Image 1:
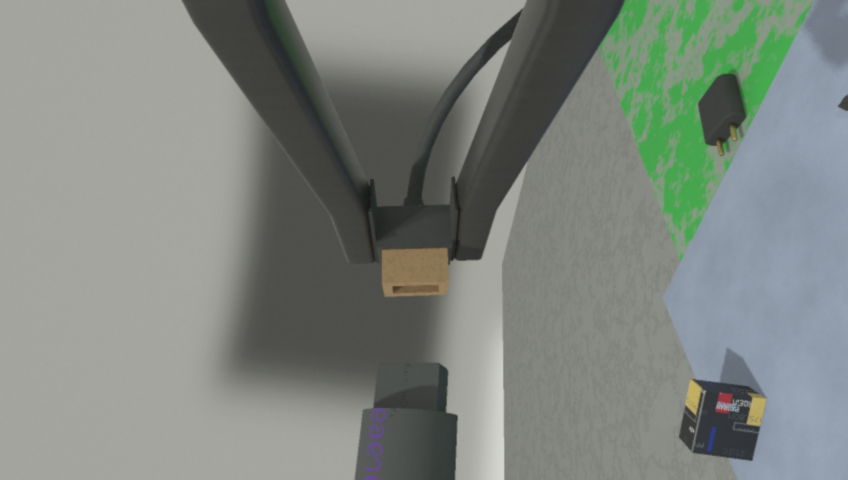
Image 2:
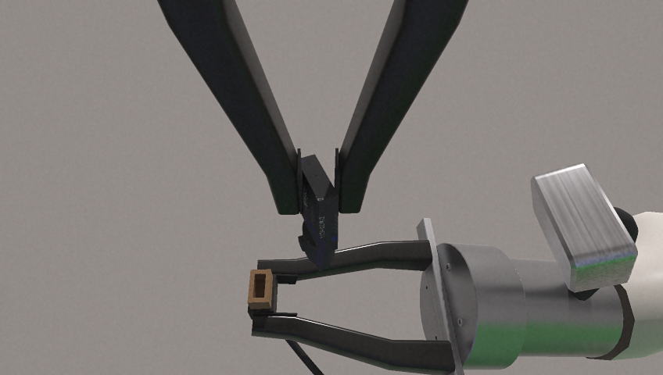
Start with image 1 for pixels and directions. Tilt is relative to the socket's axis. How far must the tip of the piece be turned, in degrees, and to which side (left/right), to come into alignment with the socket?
6 degrees, left

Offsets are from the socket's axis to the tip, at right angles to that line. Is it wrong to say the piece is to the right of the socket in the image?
Yes

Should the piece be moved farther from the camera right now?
Yes

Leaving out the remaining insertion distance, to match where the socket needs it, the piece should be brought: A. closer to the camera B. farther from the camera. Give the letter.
B
